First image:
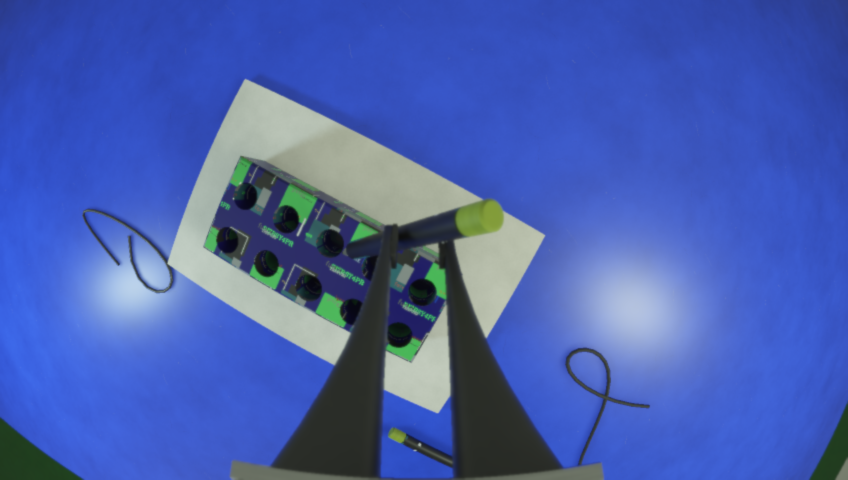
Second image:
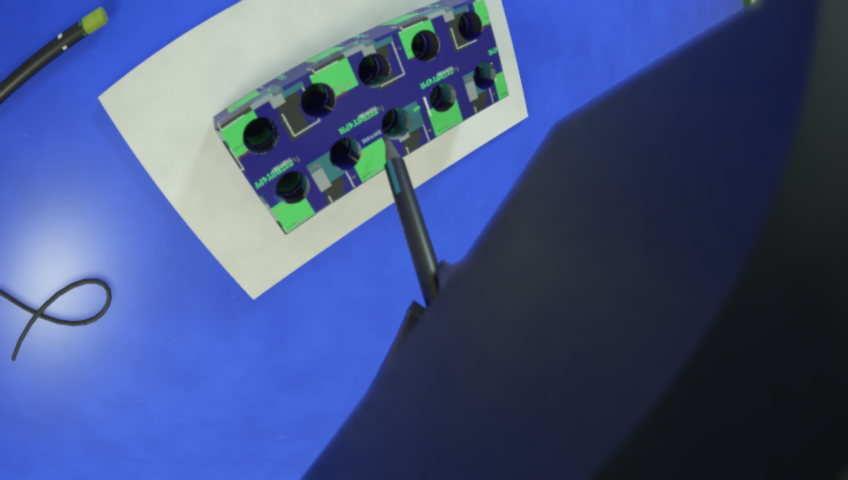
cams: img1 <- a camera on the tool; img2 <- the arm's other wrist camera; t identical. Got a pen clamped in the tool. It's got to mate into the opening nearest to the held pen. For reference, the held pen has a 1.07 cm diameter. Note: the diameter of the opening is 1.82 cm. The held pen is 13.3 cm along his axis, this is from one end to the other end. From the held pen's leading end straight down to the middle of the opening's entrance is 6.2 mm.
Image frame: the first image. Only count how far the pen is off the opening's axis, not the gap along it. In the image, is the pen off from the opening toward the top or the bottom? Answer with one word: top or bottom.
bottom

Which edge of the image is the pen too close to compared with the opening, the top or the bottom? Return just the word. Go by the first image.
bottom

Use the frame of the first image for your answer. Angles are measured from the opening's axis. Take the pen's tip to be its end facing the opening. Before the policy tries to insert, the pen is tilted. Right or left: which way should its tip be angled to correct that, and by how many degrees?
Right, 32 degrees

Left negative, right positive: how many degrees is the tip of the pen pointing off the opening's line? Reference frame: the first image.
-32°

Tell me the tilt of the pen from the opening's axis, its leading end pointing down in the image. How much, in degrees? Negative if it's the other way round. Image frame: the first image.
12

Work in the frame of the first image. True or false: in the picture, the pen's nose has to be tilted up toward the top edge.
True

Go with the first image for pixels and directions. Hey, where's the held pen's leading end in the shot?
x=342, y=253

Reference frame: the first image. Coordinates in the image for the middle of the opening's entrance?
x=330, y=243

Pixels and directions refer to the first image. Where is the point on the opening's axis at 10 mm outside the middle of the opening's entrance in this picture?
x=326, y=245

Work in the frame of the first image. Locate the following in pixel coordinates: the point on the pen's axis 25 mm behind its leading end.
x=358, y=249

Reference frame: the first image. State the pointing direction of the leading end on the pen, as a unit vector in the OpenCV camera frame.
[-0.53, 0.12, 0.84]

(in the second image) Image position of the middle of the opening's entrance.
x=396, y=123

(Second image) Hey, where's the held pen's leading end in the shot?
x=385, y=135

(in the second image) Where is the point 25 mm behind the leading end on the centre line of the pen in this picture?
x=397, y=172

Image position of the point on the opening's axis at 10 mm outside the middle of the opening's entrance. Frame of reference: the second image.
x=405, y=127

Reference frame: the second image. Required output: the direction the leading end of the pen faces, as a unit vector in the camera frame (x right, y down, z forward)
[-0.28, -0.87, 0.40]

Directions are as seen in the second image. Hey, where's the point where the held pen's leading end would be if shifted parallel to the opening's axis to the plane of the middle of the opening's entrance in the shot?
x=380, y=132

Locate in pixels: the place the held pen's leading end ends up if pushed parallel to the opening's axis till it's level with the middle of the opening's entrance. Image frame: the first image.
x=344, y=251

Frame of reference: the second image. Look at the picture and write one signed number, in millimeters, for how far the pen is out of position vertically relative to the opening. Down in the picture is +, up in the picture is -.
+8.2 mm

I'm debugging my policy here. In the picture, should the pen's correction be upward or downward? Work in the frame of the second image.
Upward
